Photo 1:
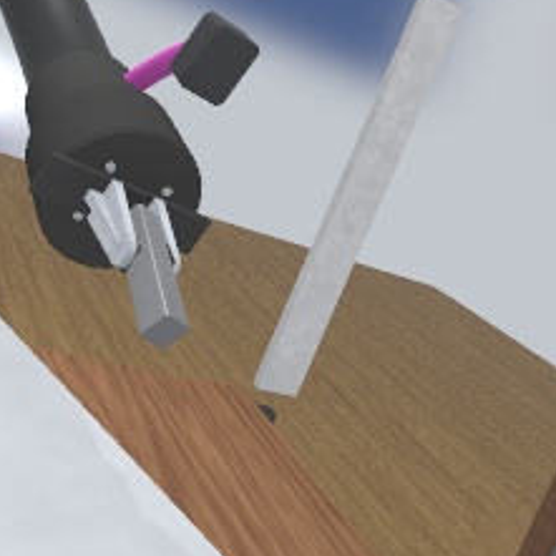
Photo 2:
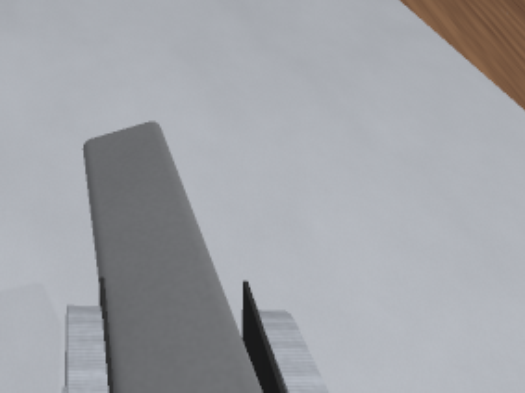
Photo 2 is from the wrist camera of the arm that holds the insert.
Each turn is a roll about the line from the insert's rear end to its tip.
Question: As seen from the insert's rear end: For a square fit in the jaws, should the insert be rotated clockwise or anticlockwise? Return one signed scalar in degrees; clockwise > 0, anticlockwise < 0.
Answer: 16

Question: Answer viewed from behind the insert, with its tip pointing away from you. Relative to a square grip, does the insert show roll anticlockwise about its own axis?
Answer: Yes

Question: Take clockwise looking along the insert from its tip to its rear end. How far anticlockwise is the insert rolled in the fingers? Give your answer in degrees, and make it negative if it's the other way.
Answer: -16
